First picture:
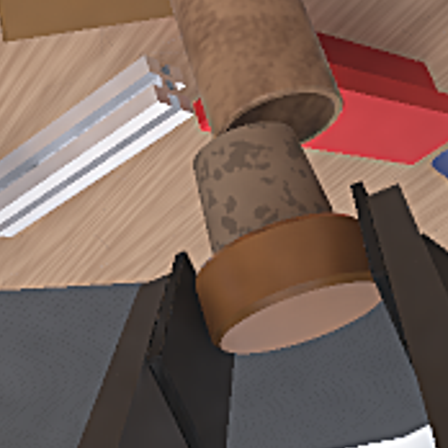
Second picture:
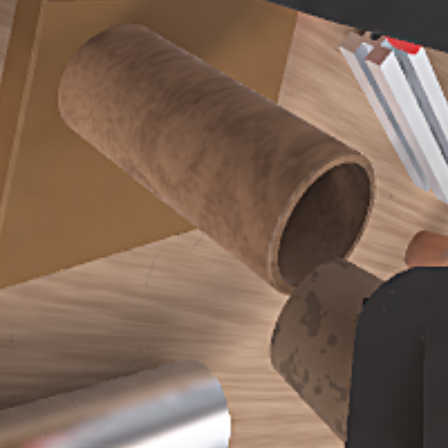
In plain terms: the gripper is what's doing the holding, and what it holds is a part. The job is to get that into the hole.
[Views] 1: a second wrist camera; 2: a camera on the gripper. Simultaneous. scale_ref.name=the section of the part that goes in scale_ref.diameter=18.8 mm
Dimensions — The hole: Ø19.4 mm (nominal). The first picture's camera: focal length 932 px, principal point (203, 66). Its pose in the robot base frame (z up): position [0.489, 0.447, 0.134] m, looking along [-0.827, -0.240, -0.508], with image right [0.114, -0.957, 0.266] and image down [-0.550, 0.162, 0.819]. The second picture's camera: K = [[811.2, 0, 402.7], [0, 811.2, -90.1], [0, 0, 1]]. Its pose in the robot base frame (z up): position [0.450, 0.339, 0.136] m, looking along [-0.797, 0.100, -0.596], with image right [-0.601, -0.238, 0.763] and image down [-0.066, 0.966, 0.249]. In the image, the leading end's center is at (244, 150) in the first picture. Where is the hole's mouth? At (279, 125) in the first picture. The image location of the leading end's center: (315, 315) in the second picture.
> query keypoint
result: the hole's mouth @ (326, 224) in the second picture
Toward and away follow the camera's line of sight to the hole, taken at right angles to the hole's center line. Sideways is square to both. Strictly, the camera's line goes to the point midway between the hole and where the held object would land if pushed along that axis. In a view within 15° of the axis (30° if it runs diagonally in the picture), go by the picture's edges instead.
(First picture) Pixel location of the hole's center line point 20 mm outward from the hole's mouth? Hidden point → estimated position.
(319, 234)

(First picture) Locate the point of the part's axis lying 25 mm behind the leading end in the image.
(297, 302)

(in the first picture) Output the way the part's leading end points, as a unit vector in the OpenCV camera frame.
[-0.28, -0.81, 0.51]

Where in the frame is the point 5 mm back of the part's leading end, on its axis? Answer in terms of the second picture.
(341, 335)

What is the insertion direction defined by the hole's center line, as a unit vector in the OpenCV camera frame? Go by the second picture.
[-0.76, -0.25, 0.60]

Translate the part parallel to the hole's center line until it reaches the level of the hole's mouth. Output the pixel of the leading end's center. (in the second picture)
(285, 292)

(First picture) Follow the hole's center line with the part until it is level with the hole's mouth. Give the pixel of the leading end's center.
(233, 116)

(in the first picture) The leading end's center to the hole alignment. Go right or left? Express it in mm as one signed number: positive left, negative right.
-6.7

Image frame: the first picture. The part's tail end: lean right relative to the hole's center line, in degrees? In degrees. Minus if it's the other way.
1

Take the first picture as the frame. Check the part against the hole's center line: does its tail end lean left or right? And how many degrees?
Right, 1 degree

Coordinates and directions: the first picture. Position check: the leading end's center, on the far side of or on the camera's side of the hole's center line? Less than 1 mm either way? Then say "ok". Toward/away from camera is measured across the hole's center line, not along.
Camera's side

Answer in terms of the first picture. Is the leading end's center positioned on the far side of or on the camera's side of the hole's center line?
Camera's side

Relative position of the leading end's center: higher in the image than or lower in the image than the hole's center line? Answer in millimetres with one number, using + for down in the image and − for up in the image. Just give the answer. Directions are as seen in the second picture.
10.7

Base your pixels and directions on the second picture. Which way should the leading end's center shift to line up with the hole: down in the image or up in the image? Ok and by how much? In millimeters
Up, 10.7 mm

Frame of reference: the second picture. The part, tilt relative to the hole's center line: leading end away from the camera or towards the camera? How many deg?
Away, 1 degree

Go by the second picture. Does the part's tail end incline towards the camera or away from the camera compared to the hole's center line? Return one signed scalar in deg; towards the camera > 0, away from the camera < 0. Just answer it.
1
